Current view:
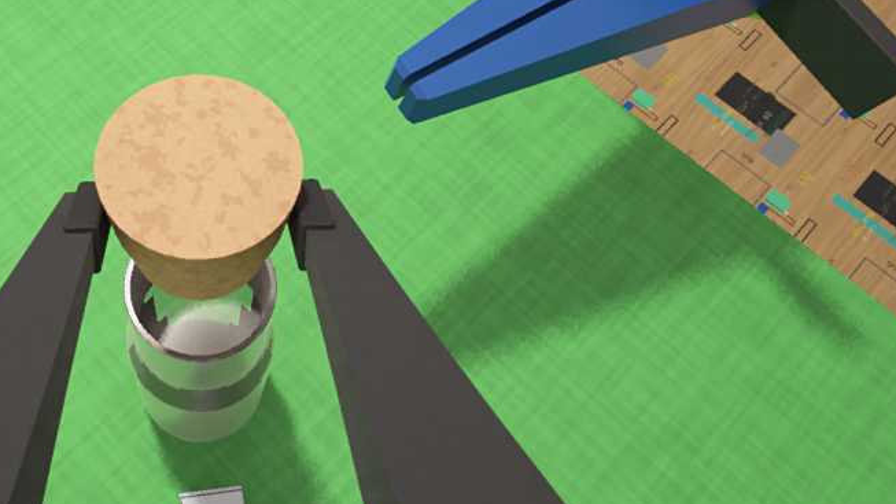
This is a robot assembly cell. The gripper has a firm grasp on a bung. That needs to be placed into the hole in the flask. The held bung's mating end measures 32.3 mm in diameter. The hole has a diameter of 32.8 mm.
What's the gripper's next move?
It's lined up and straight, so guide it straight in.
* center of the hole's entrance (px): x=200, y=285
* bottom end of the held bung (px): x=199, y=234
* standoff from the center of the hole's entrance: 32 mm
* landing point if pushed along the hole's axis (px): x=200, y=286
